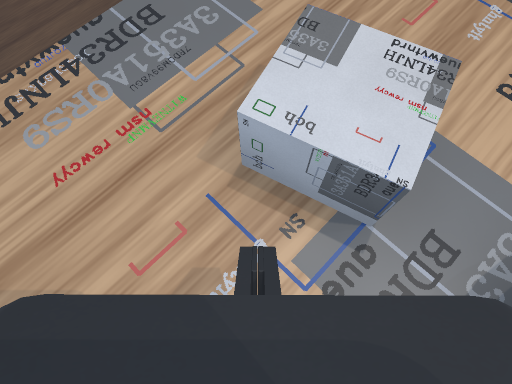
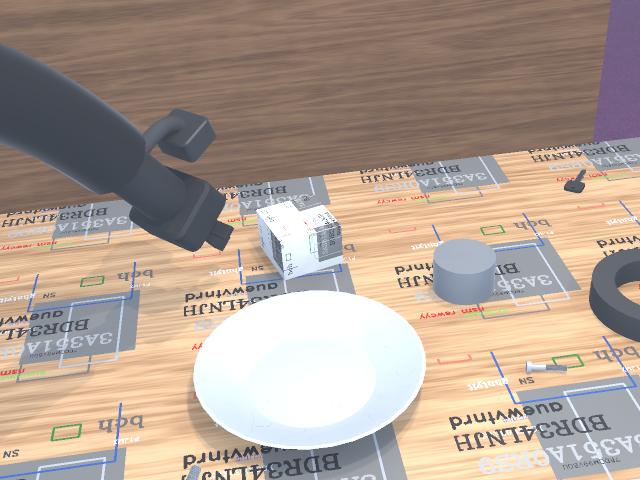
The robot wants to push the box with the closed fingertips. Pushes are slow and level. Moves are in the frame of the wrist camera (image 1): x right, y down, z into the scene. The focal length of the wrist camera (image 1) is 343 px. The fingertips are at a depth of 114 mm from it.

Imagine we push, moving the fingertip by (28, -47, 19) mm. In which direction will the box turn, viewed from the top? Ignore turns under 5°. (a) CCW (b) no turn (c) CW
b
